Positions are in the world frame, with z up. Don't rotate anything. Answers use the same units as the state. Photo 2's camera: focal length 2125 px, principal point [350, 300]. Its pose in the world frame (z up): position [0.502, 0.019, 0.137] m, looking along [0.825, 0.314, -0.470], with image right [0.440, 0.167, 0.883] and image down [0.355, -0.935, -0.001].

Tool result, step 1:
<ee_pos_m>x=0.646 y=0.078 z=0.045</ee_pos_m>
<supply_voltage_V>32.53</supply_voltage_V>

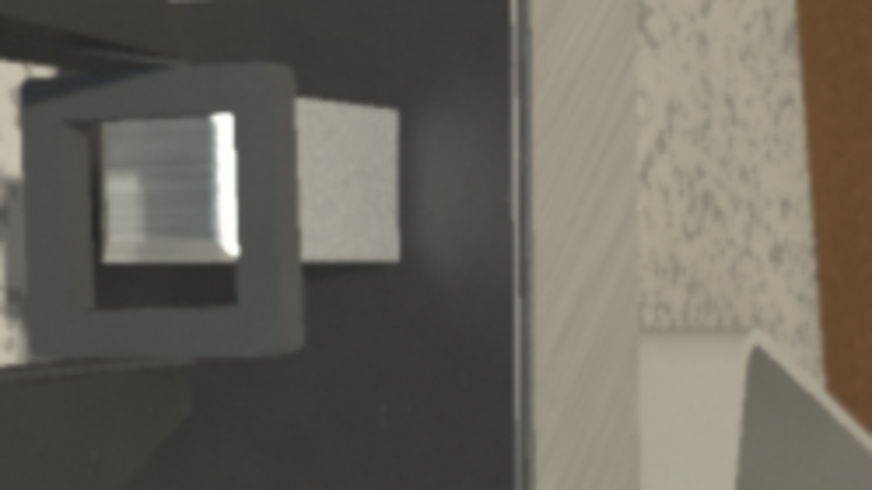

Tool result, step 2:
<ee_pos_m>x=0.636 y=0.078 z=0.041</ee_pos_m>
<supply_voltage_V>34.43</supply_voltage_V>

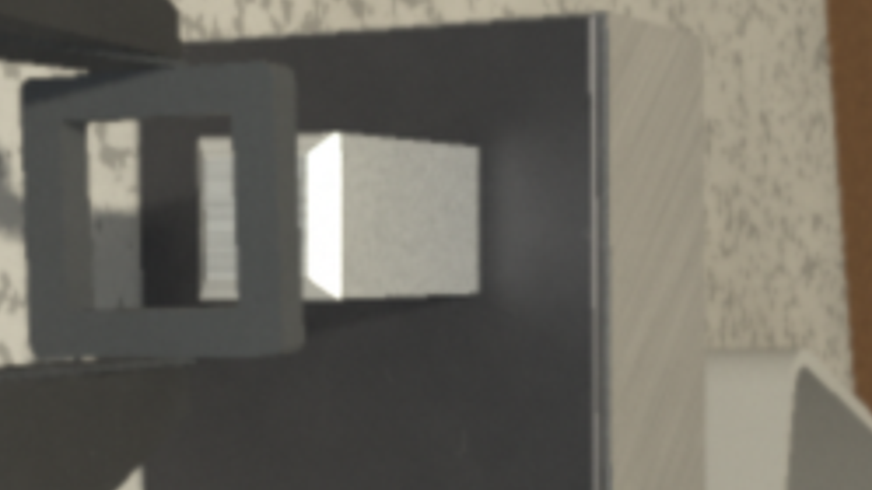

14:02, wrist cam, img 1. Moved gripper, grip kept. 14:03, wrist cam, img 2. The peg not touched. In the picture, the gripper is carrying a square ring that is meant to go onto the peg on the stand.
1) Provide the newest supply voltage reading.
34.43 V
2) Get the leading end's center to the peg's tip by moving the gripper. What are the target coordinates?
x=0.655 y=0.086 z=0.037
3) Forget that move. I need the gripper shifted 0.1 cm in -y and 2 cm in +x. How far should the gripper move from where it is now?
x=0.020 y=-0.001 z=0.000
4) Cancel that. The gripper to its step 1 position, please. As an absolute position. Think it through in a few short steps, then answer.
Now at x=0.636 y=0.078 z=0.041
Move by x=0.010 y=0.000 z=0.004
x: 0.636 + 0.010 = 0.646
y: 0.078 + 0.000 = 0.078
z: 0.041 + 0.004 = 0.045
So: x=0.646 y=0.078 z=0.045
